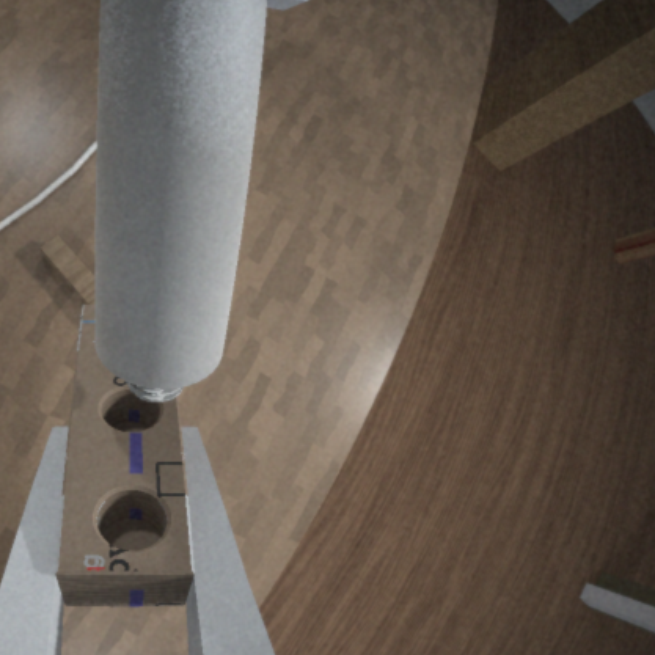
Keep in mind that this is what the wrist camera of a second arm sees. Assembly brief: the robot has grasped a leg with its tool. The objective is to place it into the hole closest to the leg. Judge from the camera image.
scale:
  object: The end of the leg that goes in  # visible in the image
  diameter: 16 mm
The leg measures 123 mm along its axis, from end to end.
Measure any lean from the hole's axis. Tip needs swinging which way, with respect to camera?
Toward the camera.
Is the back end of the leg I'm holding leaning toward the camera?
Yes.
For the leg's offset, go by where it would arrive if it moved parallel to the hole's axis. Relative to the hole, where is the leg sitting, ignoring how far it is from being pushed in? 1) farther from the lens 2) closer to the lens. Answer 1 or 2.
1
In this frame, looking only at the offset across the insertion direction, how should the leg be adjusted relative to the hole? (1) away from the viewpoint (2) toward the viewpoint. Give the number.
2
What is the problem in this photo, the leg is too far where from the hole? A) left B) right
B
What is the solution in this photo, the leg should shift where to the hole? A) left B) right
A
